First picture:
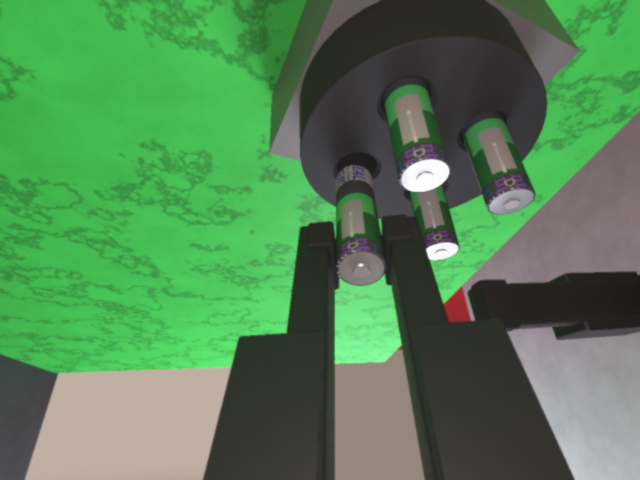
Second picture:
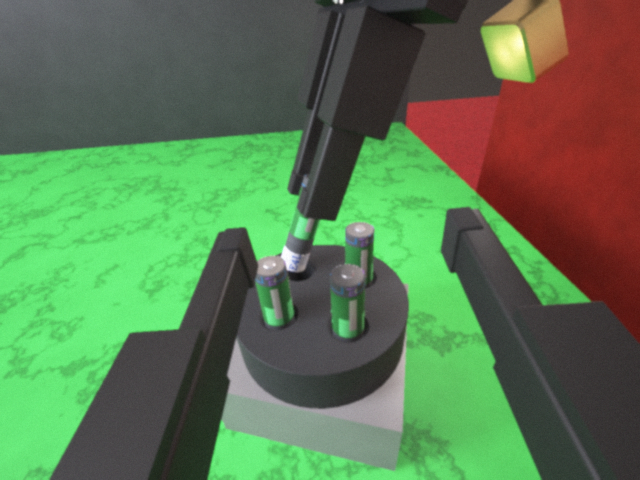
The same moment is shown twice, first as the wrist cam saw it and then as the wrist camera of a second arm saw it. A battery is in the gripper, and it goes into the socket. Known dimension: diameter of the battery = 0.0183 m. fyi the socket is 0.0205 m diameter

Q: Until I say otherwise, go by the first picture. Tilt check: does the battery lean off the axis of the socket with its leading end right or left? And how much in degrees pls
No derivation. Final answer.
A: 1° right
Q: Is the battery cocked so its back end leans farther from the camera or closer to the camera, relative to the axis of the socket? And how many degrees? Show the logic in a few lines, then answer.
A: If it were straight, the battery would be seen about 50° from end-on
It's seen about 29° from end-on
Its back end leans 50 - 29 = 21° closer to the camera, so its leading end points farther from the camera
Answer: 21° closer
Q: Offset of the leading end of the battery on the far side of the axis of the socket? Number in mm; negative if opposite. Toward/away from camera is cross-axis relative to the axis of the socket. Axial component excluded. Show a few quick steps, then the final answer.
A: The first picture: leading end at [353, 181], socket at [357, 169]
The second picture: leading end at [292, 264], socket at [299, 269]
Let g be the gap along the axis, d the offset away from the first picture's camera, and s the offset to the right in the first picture
s ≈ -2.3 mm
In the first picture it looks 5.6 mm out along the axis: 0.75 g + 0.66 d + 0.01 s = 5.6
In the second picture it looks -4.1 mm across the axis (right is positive): -0.98 d + 0.19 s = -4.1
Solving: g = 4.2 mm, d = 3.7 mm
Answer: 3.7
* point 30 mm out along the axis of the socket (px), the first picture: [363, 219]
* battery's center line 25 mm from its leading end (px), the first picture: [356, 208]
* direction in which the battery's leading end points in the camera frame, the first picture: [0.01, -0.63, 0.78]
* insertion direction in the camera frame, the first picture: [-0.05, -0.86, 0.50]
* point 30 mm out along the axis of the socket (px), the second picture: [295, 235]
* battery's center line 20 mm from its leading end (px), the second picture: [300, 240]
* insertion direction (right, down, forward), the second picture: [0.06, 0.82, 0.58]
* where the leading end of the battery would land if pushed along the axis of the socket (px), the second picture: [293, 269]
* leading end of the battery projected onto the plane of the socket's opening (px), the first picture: [353, 175]
